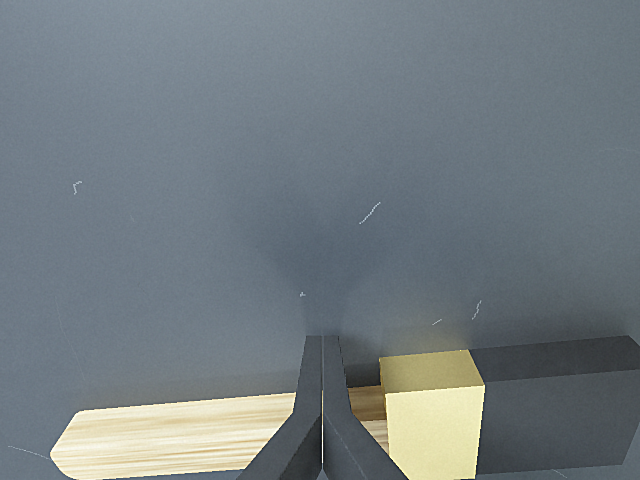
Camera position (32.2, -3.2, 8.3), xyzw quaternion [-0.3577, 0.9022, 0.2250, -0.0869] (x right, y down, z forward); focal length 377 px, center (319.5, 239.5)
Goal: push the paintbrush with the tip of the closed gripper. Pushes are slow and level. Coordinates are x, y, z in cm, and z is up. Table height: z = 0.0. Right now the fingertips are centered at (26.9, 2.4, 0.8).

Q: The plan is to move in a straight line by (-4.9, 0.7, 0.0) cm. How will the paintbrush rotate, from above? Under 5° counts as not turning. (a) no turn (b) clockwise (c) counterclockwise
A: a
